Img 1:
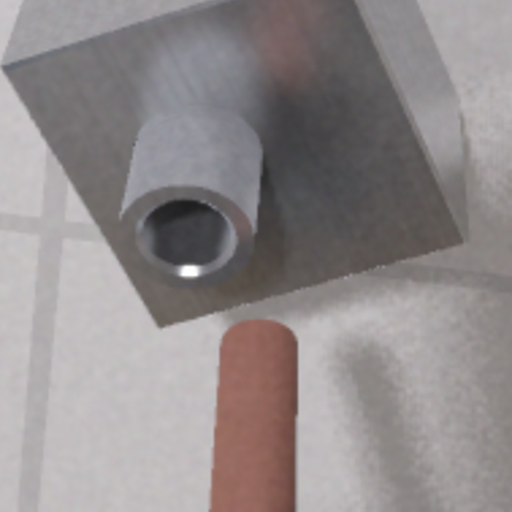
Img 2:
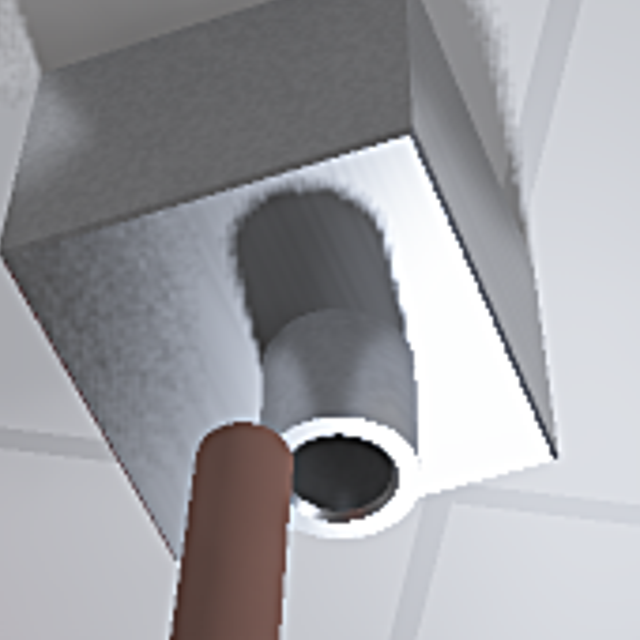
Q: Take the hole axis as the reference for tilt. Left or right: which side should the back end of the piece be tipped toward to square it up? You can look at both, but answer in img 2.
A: Right
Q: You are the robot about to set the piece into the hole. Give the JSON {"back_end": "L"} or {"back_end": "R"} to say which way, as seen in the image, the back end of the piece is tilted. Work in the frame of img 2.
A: {"back_end": "L"}
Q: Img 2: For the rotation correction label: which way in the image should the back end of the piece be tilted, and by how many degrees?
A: Right, 1.7°
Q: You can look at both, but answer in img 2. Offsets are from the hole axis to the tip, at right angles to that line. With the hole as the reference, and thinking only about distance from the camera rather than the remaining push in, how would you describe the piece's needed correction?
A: Further from the camera
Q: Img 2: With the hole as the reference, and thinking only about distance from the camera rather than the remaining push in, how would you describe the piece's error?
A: Closer to the camera than the target
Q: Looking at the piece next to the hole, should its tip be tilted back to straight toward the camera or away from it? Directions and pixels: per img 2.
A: Its tip should be tilted back toward the camera.
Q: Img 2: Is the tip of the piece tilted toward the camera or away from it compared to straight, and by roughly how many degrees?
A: Away from the camera, 4.2°
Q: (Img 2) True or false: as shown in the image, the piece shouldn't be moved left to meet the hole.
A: True
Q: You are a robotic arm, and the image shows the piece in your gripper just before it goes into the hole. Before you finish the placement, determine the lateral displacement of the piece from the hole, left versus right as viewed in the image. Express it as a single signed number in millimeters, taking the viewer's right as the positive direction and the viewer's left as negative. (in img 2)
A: -5.5 mm
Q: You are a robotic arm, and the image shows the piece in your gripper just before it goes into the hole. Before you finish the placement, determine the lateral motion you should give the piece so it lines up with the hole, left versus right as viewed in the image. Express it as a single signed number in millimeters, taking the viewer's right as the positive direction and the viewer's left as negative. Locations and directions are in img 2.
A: +5.5 mm
